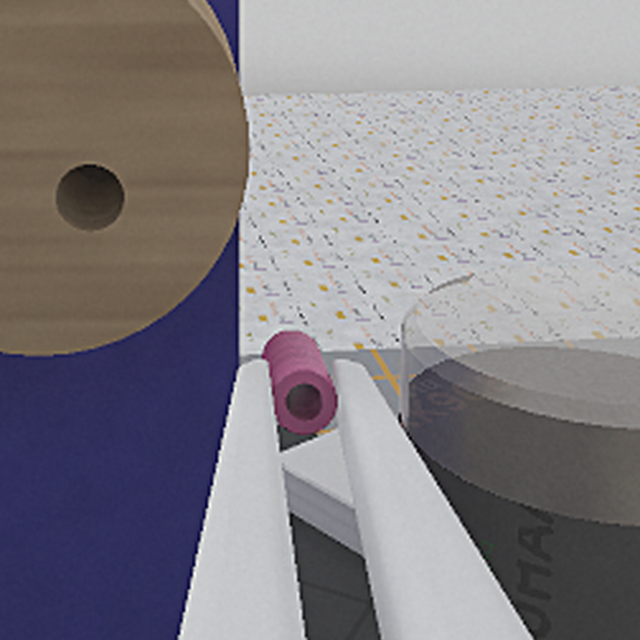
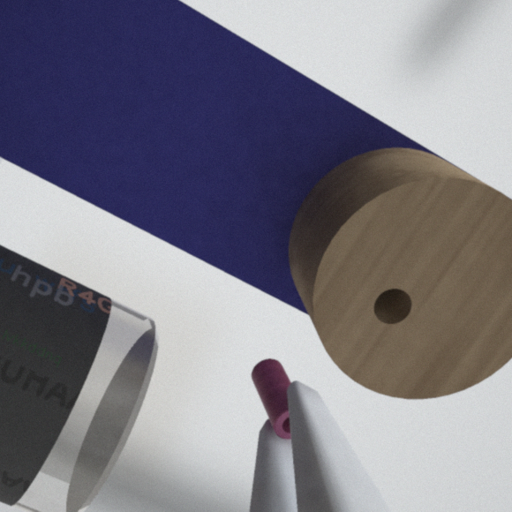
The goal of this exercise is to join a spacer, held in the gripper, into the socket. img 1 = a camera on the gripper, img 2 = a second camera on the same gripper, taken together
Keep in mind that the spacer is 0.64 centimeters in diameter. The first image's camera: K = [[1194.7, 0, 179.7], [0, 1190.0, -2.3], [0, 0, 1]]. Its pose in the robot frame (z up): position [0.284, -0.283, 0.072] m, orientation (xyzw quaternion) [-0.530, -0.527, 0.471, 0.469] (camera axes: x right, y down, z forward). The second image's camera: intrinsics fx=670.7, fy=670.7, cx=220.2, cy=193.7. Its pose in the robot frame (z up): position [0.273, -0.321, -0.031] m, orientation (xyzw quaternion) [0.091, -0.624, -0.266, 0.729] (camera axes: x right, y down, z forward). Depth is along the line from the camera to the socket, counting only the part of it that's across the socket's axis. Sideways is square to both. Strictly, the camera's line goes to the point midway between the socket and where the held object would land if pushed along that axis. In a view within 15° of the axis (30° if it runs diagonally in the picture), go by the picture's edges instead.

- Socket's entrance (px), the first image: [89, 197]
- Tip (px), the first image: [291, 359]
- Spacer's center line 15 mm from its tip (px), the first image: [304, 401]
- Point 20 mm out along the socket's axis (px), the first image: [74, 258]
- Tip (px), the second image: [267, 373]
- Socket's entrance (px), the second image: [392, 306]
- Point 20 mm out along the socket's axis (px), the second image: [431, 358]
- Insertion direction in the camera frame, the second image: [-0.08, -0.27, 0.96]
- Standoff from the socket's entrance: 5.0 mm
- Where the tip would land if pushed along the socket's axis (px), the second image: [263, 359]
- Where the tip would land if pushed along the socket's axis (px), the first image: [286, 340]

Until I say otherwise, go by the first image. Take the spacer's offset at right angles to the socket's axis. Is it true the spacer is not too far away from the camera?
No

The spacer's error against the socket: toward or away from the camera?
Away

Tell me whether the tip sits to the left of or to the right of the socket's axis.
Right

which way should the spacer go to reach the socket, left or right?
left

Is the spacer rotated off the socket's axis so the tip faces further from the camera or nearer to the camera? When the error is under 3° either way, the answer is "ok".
Further

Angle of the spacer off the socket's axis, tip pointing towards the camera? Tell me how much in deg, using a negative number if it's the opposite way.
-9
